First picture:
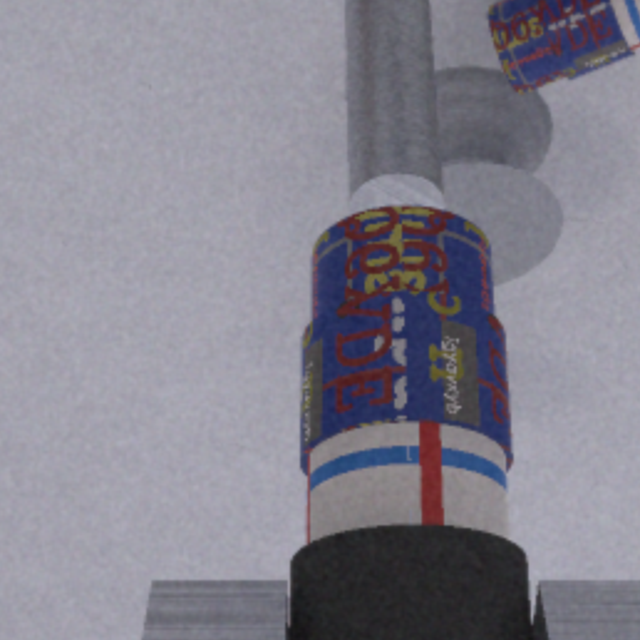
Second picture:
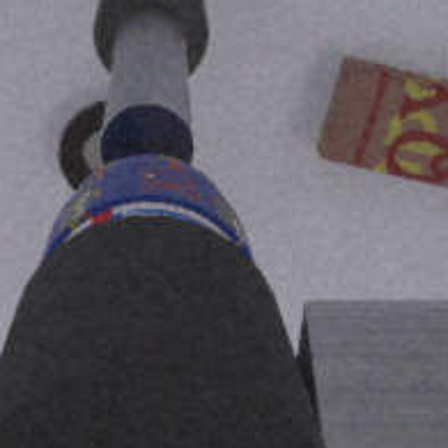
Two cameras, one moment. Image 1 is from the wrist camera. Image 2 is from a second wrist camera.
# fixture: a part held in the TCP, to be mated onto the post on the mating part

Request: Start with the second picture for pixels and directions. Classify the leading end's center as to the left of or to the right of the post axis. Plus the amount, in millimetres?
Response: 0.3 mm right
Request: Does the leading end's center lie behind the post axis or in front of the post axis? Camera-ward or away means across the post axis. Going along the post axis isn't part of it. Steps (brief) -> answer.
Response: The second picture: leading end at (147, 237), post at (147, 149)
The first picture: leading end at (401, 254), post at (396, 208)
Let g be the gap along the axis, d the offset away from the second picture's camera, and s the offset to the right in the second picture
s ≈ 0.3 mm
In the second picture it looks 8.8 mm out along the axis: 0.33 g + 0.94 d = 8.8
In the first picture it looks 4.4 mm out along the axis: 0.73 g - 0.68 d - 0.07 s = 4.4
Solving: g = 11.1 mm, d = 5.5 mm
Final answer: behind
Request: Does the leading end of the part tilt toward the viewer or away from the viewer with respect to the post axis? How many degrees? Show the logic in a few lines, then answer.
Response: If it were straight, the part would be seen about 24° from end-on
It's seen about 15° from end-on
Its back end leans 24 - 15 = 9° toward the viewer, so its leading end points away from the viewer
Final answer: 9° away
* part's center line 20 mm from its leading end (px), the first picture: (405, 448)
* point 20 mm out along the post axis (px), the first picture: (404, 365)
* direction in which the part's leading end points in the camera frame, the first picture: [0.00, -0.91, 0.40]
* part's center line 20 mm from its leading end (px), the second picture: (147, 300)
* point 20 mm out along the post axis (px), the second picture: (144, 222)
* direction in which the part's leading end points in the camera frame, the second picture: [0.00, -0.27, 0.96]
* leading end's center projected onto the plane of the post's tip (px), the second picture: (148, 196)
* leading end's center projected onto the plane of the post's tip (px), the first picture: (397, 170)
